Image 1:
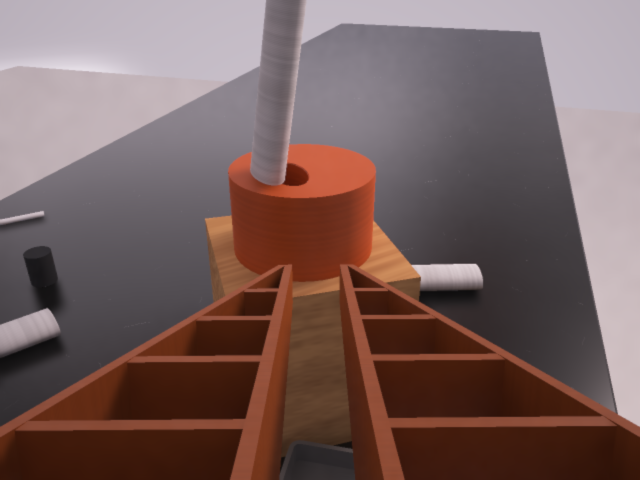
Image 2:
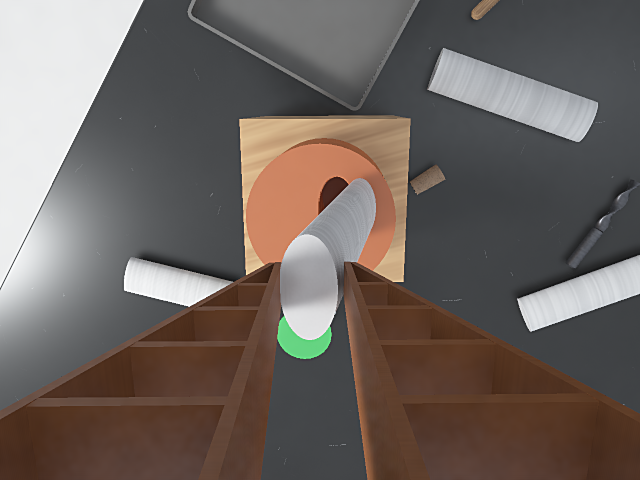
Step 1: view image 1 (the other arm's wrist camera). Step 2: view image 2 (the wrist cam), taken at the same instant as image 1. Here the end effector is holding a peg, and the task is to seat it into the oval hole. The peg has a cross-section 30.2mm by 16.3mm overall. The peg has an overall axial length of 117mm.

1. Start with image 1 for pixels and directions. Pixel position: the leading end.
(267, 173)
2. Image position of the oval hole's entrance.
(289, 173)
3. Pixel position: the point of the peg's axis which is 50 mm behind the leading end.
(278, 70)
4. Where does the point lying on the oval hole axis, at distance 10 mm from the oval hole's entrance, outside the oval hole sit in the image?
(288, 154)
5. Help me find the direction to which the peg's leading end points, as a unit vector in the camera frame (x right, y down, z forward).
[-0.14, 0.89, 0.44]
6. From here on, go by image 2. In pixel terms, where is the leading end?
(359, 208)
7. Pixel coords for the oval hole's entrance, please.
(336, 208)
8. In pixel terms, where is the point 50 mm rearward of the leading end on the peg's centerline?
(344, 231)
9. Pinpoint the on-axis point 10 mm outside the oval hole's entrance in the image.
(336, 212)
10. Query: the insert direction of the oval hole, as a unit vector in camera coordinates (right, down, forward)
[0.06, -0.26, 0.96]
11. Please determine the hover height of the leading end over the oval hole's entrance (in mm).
1.3 mm
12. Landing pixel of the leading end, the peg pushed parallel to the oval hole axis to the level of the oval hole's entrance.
(359, 208)
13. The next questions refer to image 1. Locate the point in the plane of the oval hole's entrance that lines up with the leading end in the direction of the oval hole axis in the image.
(267, 176)
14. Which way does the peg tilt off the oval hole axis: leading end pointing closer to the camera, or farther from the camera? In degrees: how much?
Closer, 1°
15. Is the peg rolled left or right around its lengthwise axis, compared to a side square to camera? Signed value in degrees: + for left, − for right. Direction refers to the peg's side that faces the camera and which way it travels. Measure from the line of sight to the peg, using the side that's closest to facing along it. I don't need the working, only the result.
-14
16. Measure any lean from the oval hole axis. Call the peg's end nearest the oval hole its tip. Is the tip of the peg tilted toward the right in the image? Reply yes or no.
no
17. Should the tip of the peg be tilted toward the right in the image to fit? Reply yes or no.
yes
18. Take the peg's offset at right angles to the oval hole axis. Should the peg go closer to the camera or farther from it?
Farther
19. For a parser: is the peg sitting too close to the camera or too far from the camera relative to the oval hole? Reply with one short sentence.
It is too close to the camera.
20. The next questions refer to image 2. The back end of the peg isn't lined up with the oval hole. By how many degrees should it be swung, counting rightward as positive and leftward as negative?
+8°
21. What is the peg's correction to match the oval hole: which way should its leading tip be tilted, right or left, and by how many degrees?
Left, 8 degrees
